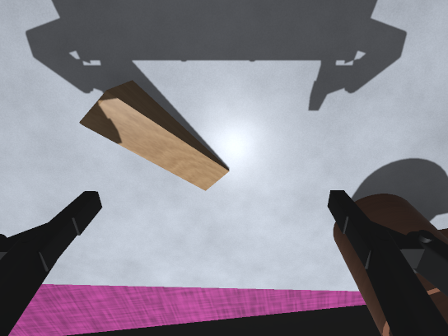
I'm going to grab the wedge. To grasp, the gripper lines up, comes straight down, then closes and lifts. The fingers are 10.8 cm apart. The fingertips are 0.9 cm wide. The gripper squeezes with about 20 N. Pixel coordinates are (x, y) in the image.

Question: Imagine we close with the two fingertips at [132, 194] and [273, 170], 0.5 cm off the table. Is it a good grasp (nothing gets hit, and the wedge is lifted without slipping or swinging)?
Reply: No.
